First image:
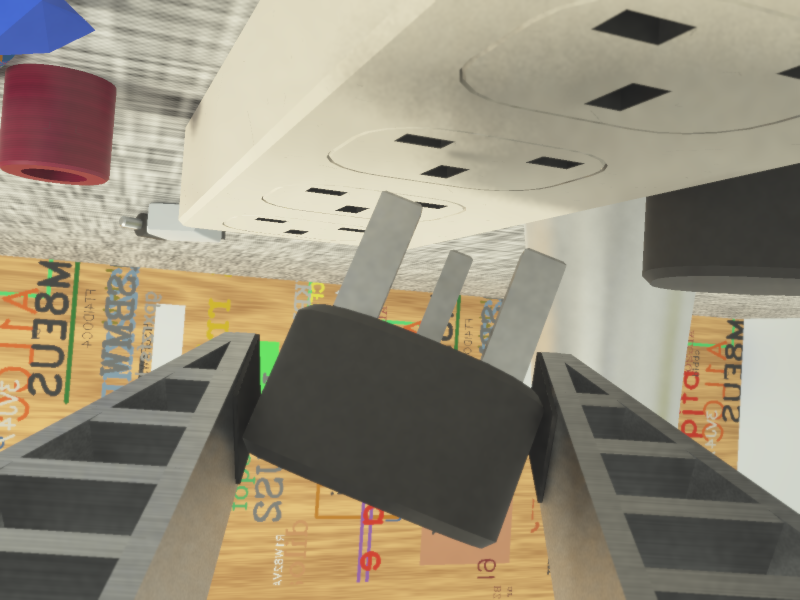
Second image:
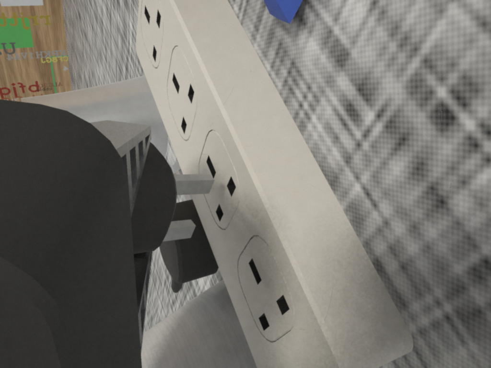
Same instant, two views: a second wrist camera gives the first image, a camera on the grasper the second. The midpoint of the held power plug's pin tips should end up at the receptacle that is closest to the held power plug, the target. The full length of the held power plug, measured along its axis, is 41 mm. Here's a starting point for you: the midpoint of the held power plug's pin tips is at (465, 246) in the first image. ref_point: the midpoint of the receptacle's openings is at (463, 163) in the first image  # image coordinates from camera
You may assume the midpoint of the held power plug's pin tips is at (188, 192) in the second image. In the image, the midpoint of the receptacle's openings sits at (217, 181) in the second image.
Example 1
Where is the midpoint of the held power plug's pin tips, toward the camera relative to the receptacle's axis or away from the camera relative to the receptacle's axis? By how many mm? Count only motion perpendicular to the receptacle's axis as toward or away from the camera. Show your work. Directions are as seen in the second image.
The second image: leading end at (188, 192), receptacle at (217, 181)
The first image: leading end at (465, 246), receptacle at (463, 163)
Let g be the gap along the axis, d the offset away from the second image's camera, and s the offset downward in the second image
s ≈ 2.2 mm
In the second image it looks 12.2 mm out along the axis: 0.94 g + 0.35 d = 12.2
In the first image it looks 1.1 mm across the axis (right is positive): 0.6 d + 0.8 s = 1.1
Solving: g = 13.4 mm, d = -1.1 mm
So: 1.1 mm toward
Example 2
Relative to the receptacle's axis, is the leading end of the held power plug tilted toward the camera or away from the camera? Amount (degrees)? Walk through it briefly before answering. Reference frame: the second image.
If it were straight, the held power plug would be seen about 73° from end-on
It's seen about 55° from end-on
Its rear end leans 73 - 55 = 18° toward the camera, so its leading end points away from the camera
So: 18° away
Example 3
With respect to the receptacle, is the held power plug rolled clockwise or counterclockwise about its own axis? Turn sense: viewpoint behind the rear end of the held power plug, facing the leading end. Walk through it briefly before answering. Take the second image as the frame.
Across its leading end, its midline runs from (178, 220) to (200, 163)
Matched to the receptacle, that would run from (173, 211) to (206, 172)
So it's rolled about 21° counterclockwise
So: counterclockwise
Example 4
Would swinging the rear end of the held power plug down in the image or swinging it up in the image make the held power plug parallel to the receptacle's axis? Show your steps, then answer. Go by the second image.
Leading end at (188, 192)
20 mm back along its center line: (145, 194)
If it were straight, that would be at (140, 203)
The difference has a component of 7.4 px up in the image
At about 2.62 px/mm, that's 7.4 / 2.62 = 2.8 mm
Its rear end leans asin(2.8 / 20) = 8° that way, so its leading end points down in the image
So: down
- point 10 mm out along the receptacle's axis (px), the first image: (459, 226)
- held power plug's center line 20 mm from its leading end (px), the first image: (418, 364)
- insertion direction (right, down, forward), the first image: [0.06, -1.00, 0.05]
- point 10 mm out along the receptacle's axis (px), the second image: (194, 186)
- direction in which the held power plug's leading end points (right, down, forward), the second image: [0.73, -0.02, 0.68]
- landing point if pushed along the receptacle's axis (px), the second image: (219, 186)
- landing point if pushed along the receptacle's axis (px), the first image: (470, 161)
